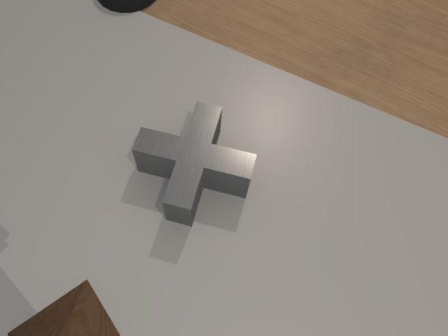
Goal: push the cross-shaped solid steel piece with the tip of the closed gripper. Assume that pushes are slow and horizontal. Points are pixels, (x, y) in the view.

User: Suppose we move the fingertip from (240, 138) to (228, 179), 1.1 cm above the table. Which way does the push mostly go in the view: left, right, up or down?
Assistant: down

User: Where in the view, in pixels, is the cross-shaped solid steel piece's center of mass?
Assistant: (194, 163)

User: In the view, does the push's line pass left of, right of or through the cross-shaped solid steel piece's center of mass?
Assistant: Right of it

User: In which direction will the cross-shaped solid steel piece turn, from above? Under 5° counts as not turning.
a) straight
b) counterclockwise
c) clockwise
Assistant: c
